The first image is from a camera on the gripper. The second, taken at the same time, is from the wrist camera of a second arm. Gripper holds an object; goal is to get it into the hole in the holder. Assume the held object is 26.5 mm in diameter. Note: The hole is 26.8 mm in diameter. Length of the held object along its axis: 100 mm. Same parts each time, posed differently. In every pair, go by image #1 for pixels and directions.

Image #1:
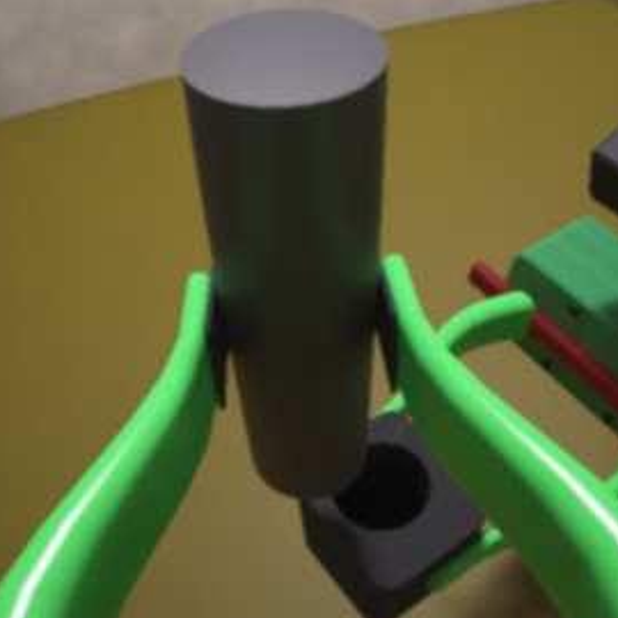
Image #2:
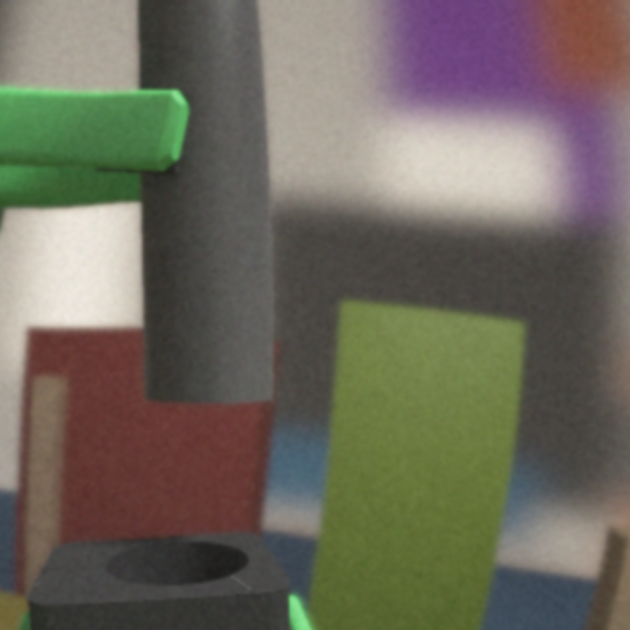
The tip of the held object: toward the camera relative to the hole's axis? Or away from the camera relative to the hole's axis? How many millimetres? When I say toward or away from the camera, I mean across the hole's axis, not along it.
toward, 2.3 mm
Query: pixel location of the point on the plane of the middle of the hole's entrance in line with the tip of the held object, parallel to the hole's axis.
(314, 493)

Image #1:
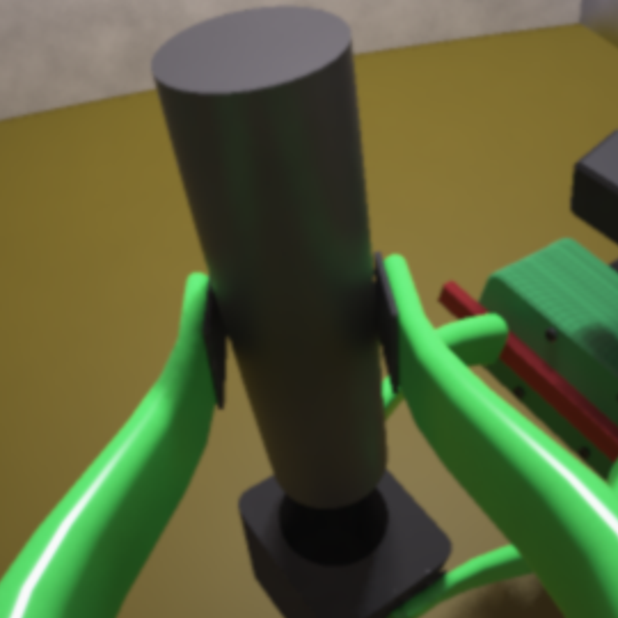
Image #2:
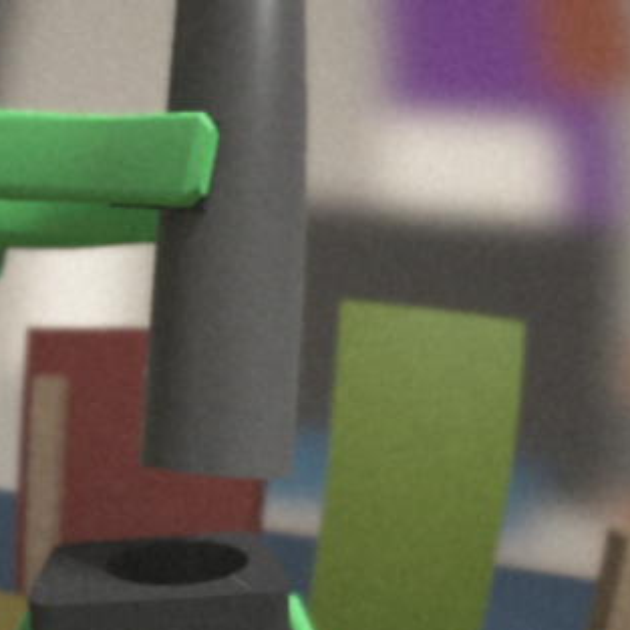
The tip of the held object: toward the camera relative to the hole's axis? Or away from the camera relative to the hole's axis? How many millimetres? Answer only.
away, 7.7 mm
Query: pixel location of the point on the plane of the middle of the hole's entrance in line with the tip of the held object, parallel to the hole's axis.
(327, 487)

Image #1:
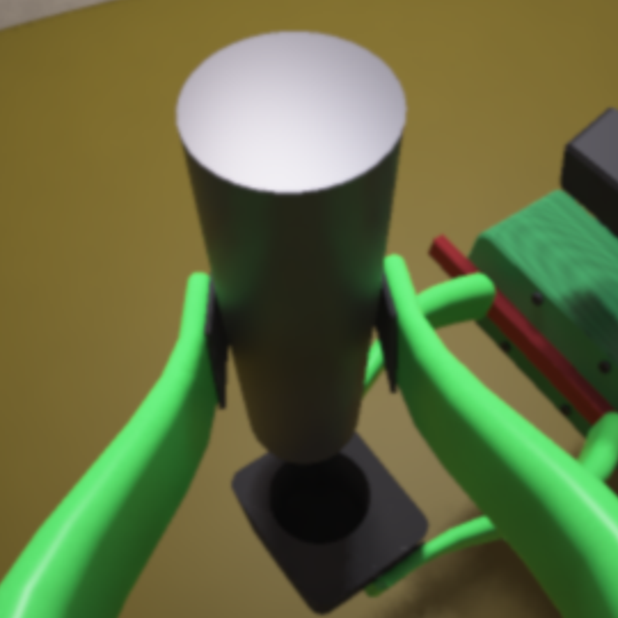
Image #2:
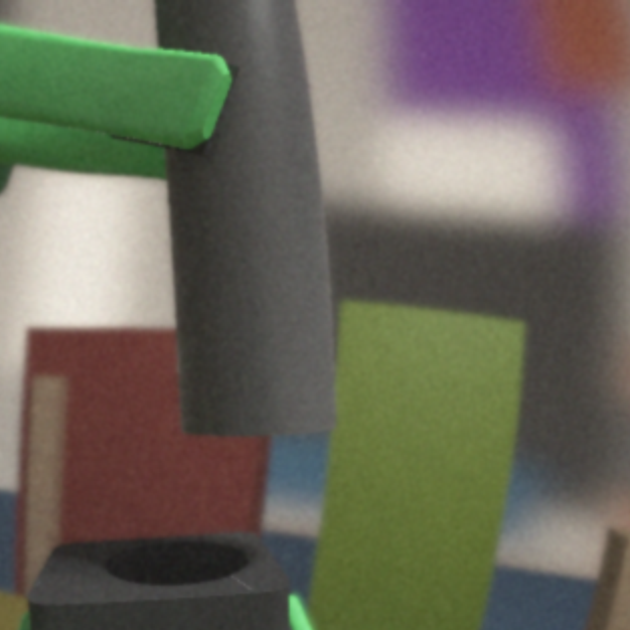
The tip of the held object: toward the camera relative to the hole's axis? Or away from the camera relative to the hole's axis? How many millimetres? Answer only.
away, 15.5 mm
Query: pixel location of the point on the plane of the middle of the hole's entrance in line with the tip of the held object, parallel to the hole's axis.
(305, 441)

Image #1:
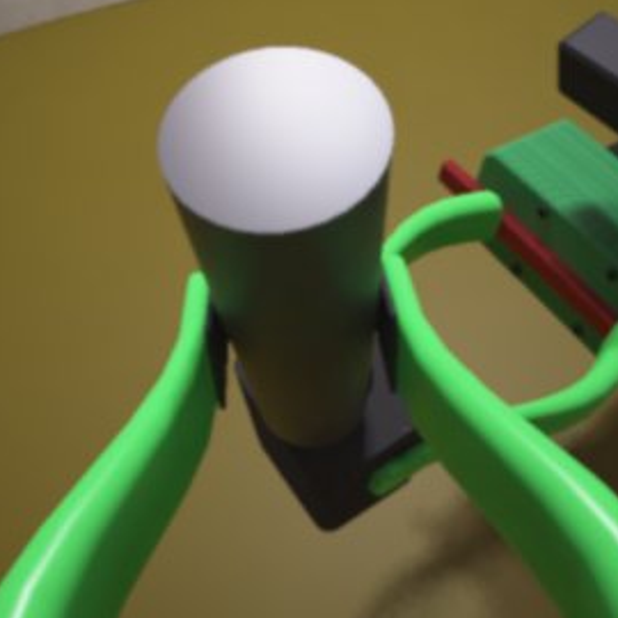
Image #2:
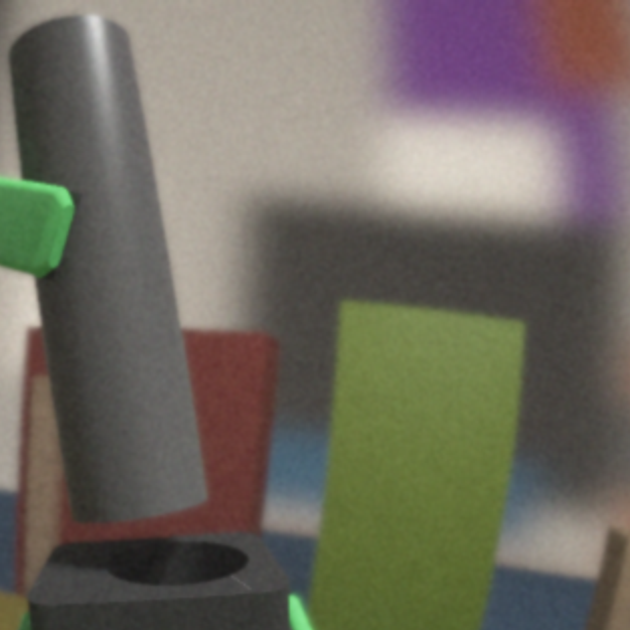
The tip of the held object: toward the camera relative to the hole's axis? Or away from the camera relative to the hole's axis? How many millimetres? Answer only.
toward, 8.9 mm
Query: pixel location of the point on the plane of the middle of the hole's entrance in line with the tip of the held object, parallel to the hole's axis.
(314, 408)
